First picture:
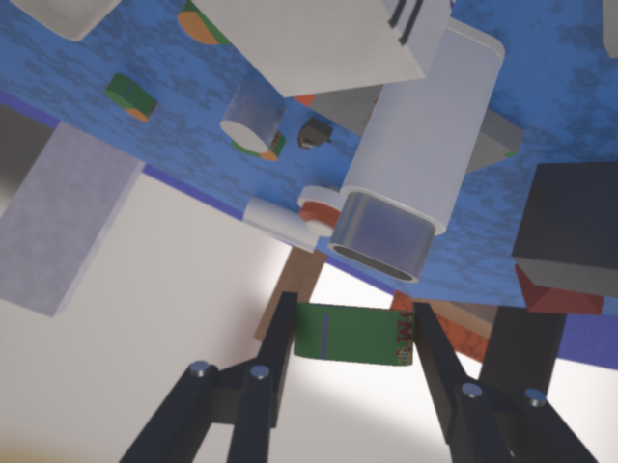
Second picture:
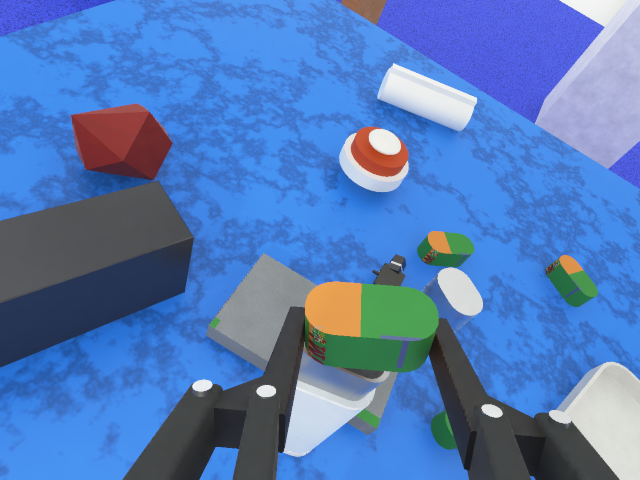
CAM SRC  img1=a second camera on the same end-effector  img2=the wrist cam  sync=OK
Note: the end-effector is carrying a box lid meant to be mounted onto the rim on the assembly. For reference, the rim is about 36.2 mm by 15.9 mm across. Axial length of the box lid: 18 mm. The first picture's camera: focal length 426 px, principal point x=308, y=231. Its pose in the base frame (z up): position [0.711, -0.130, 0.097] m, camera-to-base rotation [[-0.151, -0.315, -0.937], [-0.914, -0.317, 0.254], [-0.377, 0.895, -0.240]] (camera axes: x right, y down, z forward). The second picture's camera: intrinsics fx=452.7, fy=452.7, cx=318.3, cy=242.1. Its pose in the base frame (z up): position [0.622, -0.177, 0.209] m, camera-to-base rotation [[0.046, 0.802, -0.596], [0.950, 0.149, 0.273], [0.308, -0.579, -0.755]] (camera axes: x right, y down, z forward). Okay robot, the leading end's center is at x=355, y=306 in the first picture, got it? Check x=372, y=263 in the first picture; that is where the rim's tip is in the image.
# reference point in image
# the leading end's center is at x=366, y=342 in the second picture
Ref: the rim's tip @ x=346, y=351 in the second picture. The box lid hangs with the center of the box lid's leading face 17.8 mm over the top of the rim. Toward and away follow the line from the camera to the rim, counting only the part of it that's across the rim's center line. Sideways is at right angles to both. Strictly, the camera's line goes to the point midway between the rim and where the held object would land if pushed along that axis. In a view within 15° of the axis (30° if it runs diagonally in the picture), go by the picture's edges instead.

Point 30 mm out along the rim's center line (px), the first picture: x=343, y=340
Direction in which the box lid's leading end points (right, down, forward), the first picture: [0.08, -0.99, 0.14]
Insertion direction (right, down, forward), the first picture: [0.38, -0.89, 0.24]
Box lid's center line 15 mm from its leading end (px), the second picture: x=370, y=314
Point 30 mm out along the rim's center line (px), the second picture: x=379, y=314
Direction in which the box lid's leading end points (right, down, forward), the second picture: [-0.02, 0.73, 0.69]
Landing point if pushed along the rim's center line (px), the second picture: x=347, y=362
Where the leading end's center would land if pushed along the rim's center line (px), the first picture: x=372, y=260
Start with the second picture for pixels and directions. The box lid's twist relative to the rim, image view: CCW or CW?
CCW
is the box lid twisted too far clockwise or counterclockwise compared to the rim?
counterclockwise
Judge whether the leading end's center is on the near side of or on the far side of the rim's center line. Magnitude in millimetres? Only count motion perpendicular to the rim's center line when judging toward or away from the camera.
Near side, 3.2 mm
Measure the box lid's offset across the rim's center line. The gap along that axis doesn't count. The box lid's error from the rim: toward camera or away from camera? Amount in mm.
Toward camera, 3.2 mm.
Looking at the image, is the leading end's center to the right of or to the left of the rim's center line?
Right
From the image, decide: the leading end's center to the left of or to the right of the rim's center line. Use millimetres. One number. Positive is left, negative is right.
-2.9
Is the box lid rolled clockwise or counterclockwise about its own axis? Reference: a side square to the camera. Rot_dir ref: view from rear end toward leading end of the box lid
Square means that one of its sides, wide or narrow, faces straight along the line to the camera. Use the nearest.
Counterclockwise
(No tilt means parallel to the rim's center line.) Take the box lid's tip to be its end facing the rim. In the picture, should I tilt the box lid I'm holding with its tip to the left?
Yes
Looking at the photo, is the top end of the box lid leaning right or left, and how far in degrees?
Left, 19°
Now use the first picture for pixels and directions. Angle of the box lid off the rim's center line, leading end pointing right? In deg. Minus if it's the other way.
-17
